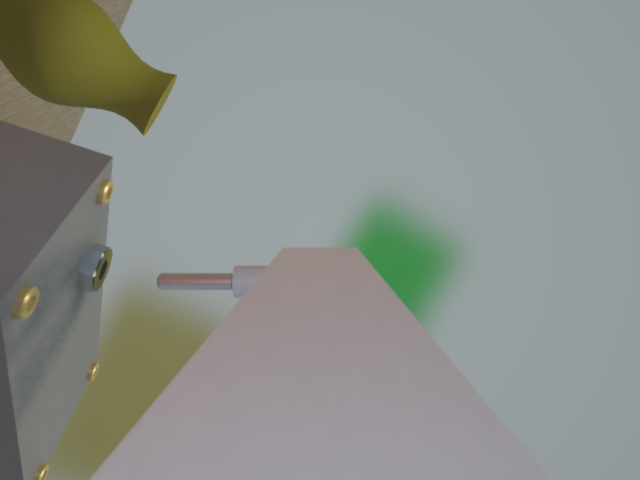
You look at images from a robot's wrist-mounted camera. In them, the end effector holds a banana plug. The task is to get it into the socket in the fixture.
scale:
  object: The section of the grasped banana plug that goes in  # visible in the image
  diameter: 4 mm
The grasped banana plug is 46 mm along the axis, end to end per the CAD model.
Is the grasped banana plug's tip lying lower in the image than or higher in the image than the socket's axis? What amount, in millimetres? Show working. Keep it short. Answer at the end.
Tip at [158, 281], socket at [103, 269]
Gap along the axis ≈ 12.7 mm
Pushed straight in, it lands at [104, 266]
Its miss has a component of 4.1 px up in the image
Scale that way ≈ 4.39 px/mm
Offset = 4.1 / 4.39 = 0.9 mm
=> Higher, 0.9 mm
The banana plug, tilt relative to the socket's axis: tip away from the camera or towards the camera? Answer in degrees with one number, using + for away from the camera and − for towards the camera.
12
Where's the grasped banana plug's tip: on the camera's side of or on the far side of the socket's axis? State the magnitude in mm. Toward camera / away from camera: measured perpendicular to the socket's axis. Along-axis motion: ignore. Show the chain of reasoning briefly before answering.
Tip at [158, 281], socket at [103, 269]
Gap along the axis ≈ 12.7 mm
Pushed straight in, it lands at [104, 266]
Its miss has a component of 0.3 px towards the camera
Scale that way ≈ 1.02 px/mm
Offset = 0.3 / 1.02 = 0.3 mm
=> Camera's side, 0.3 mm
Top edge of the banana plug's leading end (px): [159, 275]
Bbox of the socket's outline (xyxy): [98, 260, 107, 279]
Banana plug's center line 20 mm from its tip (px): [243, 281]
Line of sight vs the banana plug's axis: 72 degrees
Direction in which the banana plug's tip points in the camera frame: [-1.00, 0.00, 0.00]
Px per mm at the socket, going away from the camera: 1.0
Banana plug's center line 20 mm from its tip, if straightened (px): [240, 305]
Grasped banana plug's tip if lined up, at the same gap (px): [157, 285]
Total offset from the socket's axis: 1.0 mm
